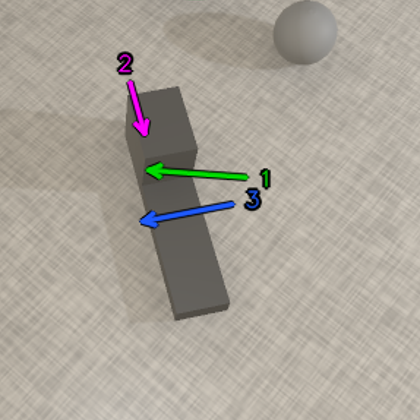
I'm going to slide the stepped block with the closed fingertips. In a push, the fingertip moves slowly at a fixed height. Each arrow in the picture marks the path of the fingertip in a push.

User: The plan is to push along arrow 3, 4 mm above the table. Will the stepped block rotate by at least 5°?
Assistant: Yes.
